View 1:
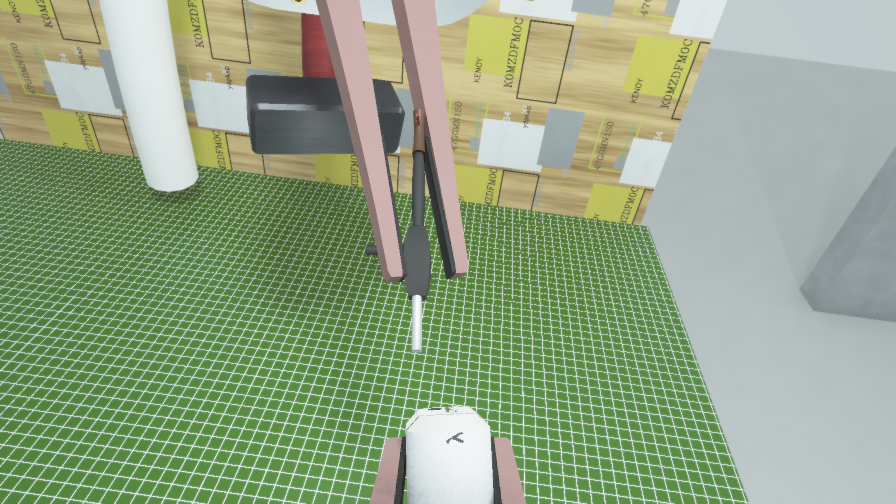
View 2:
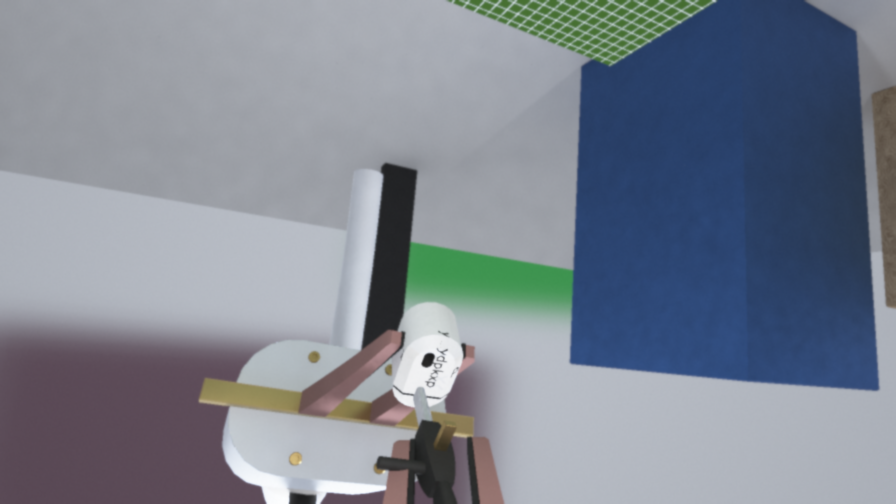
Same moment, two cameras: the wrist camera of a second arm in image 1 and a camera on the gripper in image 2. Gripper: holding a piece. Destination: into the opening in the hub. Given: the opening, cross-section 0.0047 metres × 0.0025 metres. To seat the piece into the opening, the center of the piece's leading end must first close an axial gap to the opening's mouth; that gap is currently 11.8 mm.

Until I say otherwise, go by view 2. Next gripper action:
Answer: Swing the piece's tail end 5° left and 7° away from the camera, pivoting on its tip. Twist it 5° counterclockwise, as seen from its tail end. Move the piece 3 mm right and 1 mm away from the camera. Then slide it straight in.
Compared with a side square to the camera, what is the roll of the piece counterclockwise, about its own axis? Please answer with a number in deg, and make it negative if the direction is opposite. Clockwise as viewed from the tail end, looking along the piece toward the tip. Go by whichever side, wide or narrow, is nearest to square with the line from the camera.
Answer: -30
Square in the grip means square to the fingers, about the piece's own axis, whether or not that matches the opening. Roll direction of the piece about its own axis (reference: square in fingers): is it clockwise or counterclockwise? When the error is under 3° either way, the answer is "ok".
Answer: clockwise
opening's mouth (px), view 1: (434, 409)
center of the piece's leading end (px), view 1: (416, 351)
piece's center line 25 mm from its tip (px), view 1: (417, 239)
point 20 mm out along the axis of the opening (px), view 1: (431, 311)
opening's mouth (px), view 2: (428, 360)
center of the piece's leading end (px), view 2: (418, 393)
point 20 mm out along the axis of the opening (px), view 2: (436, 423)
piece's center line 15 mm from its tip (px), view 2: (429, 441)
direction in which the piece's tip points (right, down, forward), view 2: [-0.20, -0.40, 0.90]
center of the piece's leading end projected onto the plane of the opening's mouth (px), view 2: (415, 358)
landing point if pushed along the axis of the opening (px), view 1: (418, 409)
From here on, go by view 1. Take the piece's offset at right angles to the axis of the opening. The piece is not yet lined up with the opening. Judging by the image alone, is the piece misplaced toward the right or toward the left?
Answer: Toward the left
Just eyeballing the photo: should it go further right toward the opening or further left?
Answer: It should go further right.
